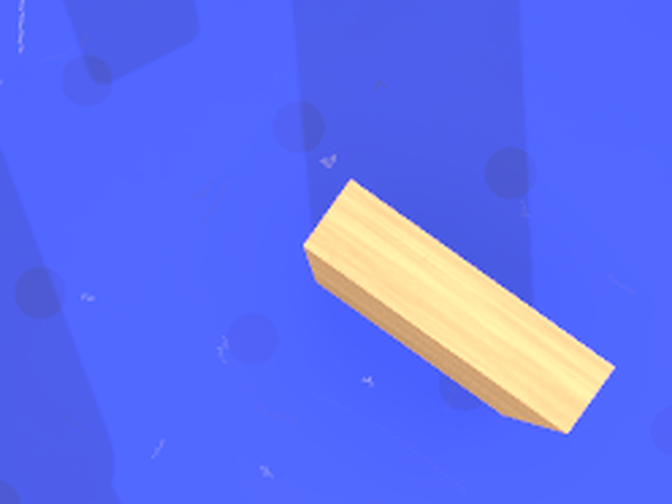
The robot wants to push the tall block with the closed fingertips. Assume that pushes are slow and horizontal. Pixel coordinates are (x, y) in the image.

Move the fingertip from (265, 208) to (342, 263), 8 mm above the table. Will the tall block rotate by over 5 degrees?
No.
